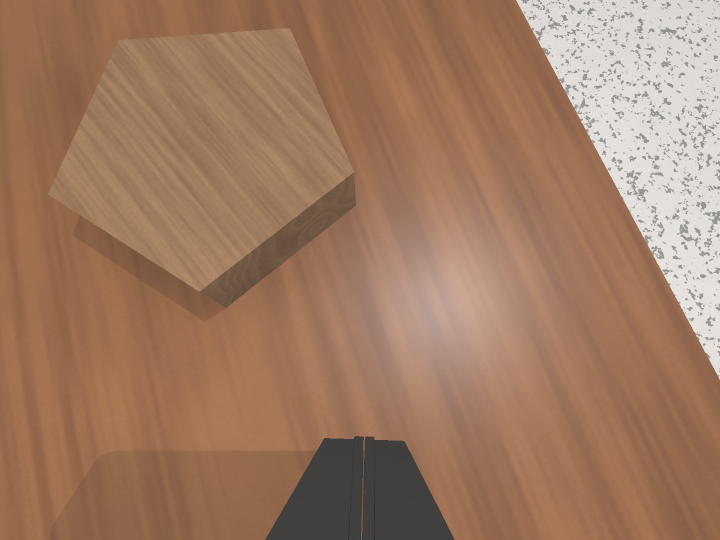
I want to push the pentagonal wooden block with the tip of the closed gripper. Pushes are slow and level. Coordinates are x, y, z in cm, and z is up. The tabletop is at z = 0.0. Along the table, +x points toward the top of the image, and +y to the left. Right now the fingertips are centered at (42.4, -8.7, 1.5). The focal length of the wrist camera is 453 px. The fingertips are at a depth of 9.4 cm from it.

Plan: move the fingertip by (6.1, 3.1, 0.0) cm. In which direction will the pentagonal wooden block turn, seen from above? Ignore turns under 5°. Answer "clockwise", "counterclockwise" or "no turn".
no turn

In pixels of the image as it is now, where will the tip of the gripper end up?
(237, 198)
